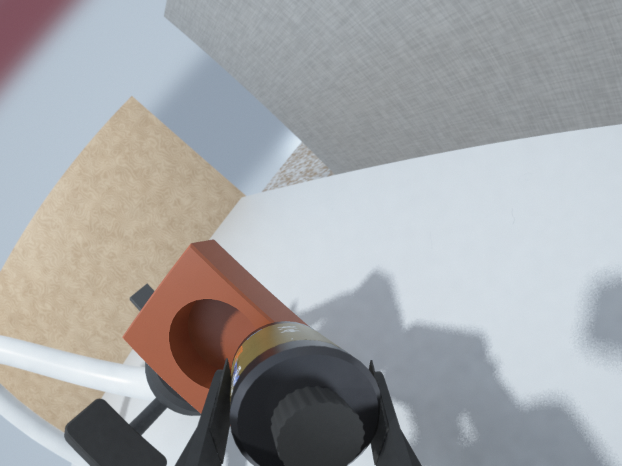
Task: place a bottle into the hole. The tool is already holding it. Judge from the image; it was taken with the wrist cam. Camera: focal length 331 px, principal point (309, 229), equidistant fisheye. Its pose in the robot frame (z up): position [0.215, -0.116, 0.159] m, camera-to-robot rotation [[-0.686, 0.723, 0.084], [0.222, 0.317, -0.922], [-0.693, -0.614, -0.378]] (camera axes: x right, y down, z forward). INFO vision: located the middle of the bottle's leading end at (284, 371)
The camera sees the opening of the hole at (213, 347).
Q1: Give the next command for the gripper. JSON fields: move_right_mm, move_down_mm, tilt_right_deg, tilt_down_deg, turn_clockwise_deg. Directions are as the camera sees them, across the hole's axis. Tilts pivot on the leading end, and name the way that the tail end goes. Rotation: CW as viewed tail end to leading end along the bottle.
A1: {"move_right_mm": -33.7, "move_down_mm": -5.3, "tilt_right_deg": -17, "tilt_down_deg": 9, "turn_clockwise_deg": 0}
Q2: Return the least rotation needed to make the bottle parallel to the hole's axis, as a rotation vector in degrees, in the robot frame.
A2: [6, 8, -17]
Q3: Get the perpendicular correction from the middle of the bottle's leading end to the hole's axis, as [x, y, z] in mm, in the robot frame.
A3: [19.3, -11.7, 25.6]
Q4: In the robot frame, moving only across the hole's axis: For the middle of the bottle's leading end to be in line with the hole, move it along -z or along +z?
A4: +z
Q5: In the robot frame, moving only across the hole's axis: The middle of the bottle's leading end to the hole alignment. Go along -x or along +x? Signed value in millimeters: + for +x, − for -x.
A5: 19.3
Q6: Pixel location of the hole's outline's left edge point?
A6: (169, 342)
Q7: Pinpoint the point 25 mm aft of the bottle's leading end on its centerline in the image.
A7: (294, 391)
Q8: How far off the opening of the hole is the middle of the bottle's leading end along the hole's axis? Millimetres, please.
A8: 7.2 mm
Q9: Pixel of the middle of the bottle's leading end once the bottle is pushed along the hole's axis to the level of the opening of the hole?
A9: (286, 364)
